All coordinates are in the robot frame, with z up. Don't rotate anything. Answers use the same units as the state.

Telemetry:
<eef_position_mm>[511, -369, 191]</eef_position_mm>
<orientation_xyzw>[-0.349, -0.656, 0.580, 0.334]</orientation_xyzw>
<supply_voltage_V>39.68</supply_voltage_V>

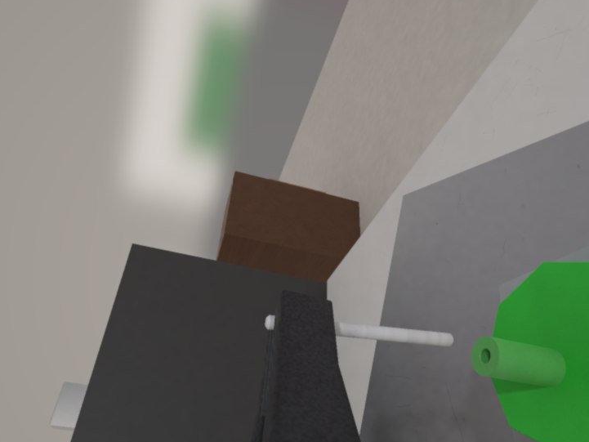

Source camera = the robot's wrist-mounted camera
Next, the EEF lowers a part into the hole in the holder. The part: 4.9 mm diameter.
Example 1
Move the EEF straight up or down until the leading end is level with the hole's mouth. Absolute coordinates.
[511, -369, 179]
